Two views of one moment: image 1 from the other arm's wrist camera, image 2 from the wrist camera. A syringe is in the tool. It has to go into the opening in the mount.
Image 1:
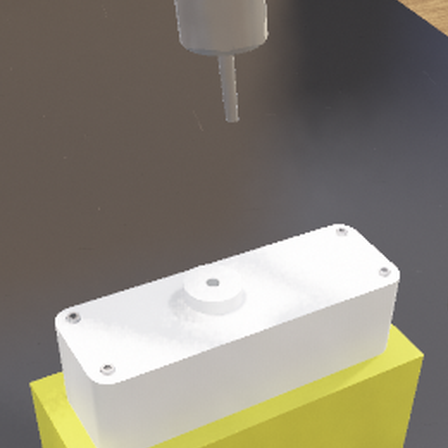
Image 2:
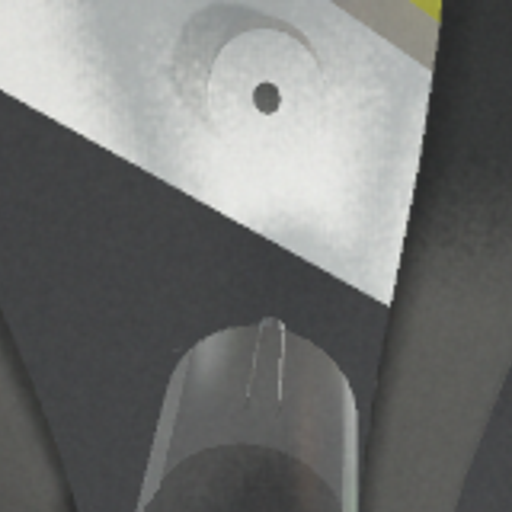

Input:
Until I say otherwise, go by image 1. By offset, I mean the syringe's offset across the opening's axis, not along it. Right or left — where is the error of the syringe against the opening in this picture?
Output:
Right
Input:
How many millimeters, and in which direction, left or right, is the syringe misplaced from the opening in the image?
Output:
4.9 mm, right
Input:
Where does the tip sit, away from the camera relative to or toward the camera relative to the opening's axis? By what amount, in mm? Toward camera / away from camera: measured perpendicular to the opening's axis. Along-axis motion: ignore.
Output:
toward, 3.0 mm
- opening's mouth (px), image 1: (213, 282)
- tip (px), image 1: (232, 119)
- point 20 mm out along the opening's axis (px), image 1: (213, 228)
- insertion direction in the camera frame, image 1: [-0.08, 0.72, 0.69]
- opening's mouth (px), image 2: (266, 98)
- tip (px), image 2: (272, 329)
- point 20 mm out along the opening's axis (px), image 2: (267, 154)
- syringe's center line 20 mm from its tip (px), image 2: (262, 409)
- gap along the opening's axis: 56.8 mm
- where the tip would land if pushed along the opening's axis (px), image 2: (268, 138)
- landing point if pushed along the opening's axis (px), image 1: (229, 288)
